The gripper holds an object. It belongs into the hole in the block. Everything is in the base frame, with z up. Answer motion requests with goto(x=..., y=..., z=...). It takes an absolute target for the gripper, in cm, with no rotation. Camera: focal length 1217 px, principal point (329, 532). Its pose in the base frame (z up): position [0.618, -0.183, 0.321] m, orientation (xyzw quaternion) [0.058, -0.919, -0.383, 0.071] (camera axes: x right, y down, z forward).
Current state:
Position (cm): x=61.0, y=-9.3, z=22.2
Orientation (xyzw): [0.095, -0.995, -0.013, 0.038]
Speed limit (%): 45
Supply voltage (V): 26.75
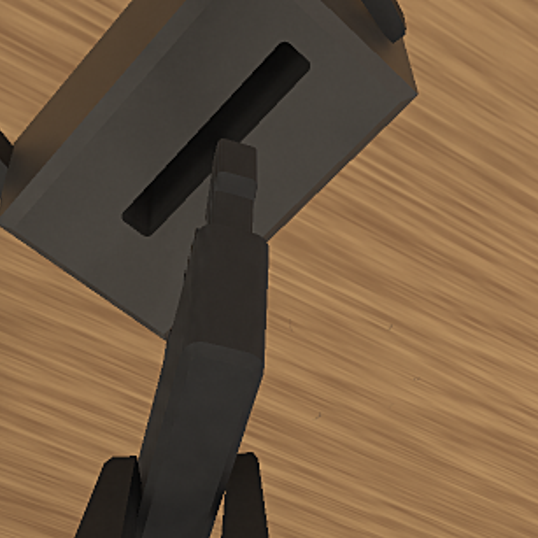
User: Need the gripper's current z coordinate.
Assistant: 22.2 cm
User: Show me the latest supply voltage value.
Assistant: 26.75 V
